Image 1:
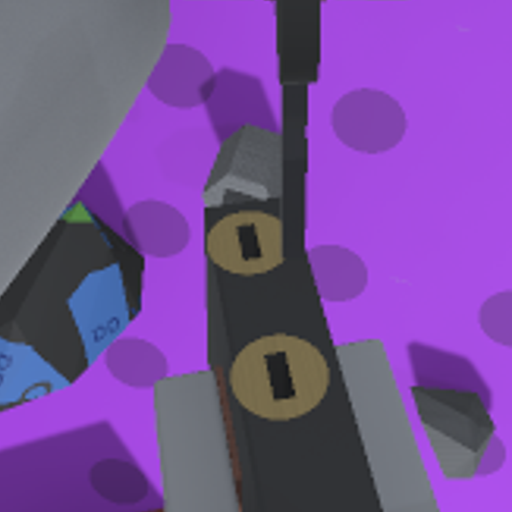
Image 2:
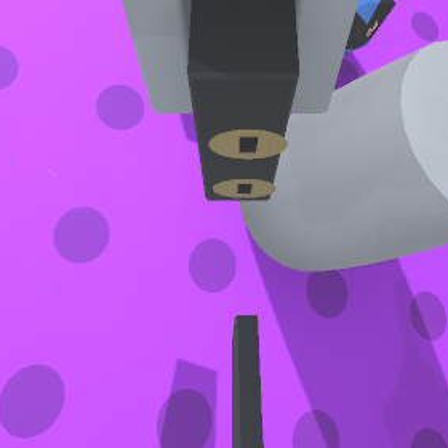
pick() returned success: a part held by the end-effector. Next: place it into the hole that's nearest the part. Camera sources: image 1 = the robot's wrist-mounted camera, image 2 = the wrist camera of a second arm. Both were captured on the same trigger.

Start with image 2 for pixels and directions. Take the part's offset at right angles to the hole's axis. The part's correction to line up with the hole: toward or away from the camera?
Away
